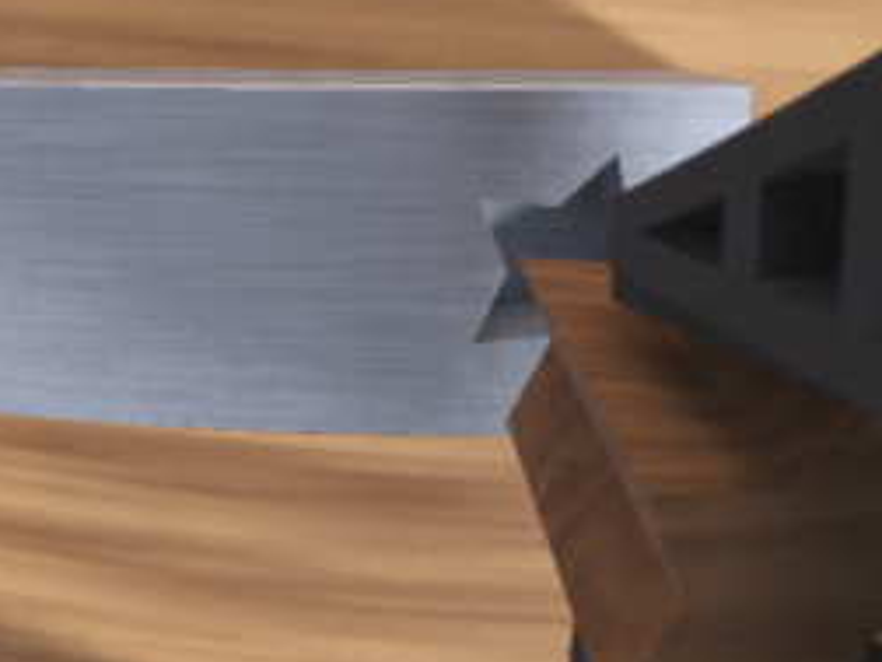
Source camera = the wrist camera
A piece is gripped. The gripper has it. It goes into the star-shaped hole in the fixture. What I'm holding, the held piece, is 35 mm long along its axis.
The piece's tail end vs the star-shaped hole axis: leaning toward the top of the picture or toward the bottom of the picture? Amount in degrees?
6° down
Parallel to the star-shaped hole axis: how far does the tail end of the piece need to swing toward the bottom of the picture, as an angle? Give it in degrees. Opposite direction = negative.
-6
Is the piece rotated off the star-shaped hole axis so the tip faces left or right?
left
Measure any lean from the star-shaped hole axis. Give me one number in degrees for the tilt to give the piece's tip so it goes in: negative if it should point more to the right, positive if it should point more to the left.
-3°
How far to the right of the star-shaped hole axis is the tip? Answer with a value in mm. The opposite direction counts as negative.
0.2
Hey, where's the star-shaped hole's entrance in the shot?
[575, 271]
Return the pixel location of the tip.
[629, 337]
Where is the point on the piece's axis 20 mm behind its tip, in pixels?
[710, 456]
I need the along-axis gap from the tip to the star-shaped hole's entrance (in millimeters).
22.5
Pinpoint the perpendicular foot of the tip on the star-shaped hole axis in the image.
[626, 337]
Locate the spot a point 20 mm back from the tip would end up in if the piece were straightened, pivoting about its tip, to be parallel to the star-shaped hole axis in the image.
[699, 427]
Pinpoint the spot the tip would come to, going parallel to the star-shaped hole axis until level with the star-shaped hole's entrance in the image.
[577, 271]
